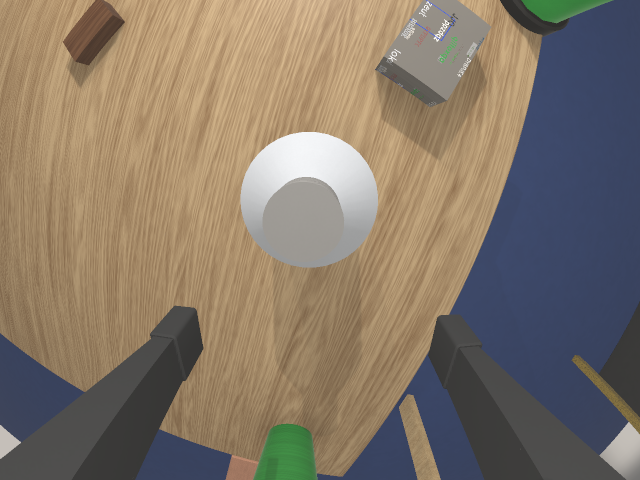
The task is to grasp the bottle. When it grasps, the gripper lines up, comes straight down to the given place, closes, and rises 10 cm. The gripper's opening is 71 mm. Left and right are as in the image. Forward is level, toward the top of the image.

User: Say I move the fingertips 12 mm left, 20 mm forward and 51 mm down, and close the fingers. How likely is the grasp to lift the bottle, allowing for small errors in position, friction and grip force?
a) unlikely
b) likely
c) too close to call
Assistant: c

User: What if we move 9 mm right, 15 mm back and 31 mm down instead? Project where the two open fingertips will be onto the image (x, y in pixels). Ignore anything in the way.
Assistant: (254, 321) and (424, 324)

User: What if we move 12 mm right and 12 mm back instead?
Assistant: (242, 363) and (458, 363)

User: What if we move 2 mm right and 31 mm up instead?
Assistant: (165, 401) and (478, 407)

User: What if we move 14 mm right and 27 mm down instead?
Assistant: (261, 292) and (444, 295)
